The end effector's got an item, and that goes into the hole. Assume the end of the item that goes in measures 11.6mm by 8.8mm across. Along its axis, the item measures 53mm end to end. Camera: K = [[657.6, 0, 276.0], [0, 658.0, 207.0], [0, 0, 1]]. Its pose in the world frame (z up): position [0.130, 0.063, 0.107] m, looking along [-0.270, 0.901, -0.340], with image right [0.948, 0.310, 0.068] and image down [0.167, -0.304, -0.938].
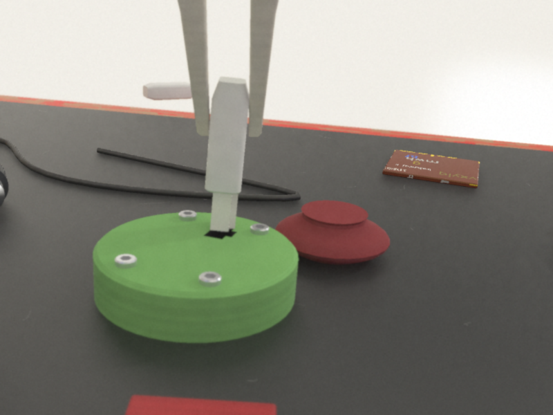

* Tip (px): (220, 225)
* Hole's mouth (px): (219, 231)
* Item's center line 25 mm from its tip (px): (225, 160)
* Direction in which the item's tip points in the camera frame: [-0.11, 0.93, 0.34]
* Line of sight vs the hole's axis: 68 degrees
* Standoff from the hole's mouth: 0.9 mm
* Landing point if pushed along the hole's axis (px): (220, 227)
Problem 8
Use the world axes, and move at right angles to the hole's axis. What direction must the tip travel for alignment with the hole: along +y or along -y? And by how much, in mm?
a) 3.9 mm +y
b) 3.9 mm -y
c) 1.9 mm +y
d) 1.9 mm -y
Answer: b
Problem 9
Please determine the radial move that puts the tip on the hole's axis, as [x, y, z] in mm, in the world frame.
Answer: [1.4, -3.9, 0.0]
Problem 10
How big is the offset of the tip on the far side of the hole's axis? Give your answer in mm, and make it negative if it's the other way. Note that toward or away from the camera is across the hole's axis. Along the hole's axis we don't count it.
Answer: 4.1
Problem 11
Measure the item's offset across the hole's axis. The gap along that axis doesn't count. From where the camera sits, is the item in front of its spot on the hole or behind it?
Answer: behind
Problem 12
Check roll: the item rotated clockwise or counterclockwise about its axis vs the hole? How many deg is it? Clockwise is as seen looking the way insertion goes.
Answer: 20 degrees counterclockwise
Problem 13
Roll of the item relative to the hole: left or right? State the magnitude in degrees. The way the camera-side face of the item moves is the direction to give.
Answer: 20 degrees right
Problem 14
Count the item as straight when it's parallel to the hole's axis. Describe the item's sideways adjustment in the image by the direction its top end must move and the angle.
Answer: Left, 2°
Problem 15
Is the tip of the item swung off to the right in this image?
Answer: No.
